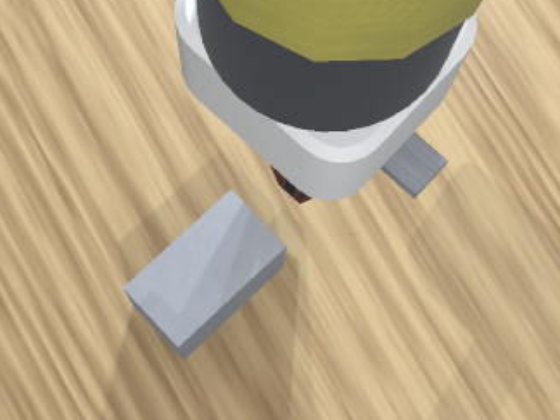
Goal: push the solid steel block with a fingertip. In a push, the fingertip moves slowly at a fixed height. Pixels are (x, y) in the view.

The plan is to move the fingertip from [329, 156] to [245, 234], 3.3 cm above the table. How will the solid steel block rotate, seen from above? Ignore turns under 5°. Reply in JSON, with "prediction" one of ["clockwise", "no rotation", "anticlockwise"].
{"prediction": "no rotation"}
